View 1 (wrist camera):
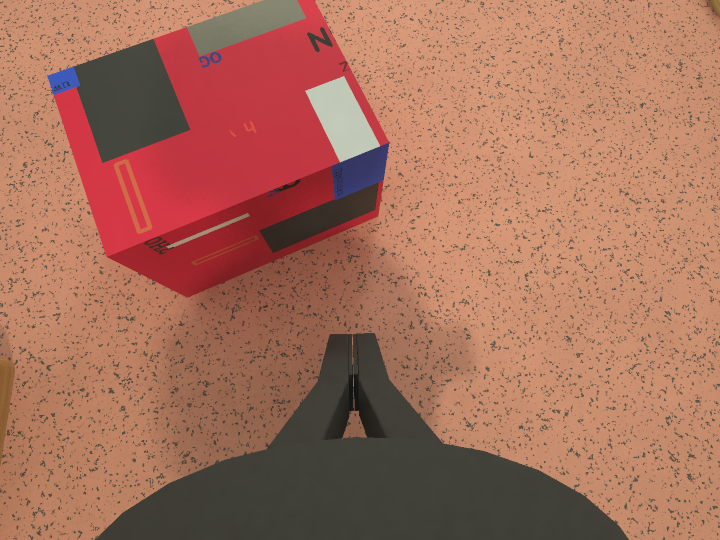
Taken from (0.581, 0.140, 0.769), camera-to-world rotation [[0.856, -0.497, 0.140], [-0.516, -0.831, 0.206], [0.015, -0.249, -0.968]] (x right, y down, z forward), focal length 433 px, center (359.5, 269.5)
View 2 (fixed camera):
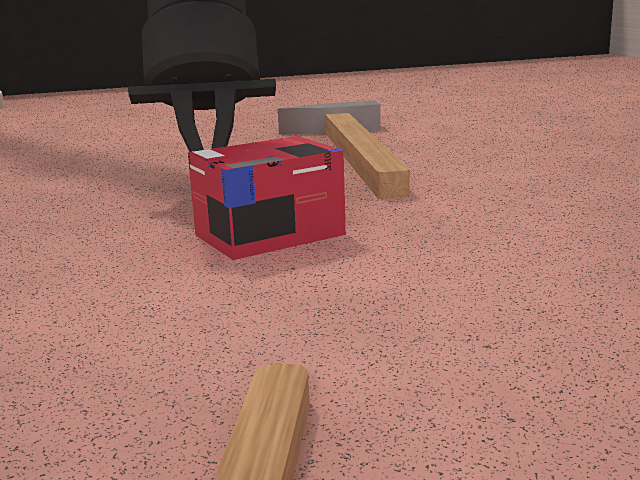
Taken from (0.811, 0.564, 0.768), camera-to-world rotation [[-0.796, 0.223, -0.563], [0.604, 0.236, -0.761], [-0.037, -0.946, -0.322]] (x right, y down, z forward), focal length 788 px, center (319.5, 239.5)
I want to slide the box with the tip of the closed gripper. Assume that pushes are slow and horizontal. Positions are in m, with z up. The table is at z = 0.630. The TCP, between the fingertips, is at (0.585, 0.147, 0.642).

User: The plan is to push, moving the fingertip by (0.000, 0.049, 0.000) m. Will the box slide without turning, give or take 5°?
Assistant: Yes
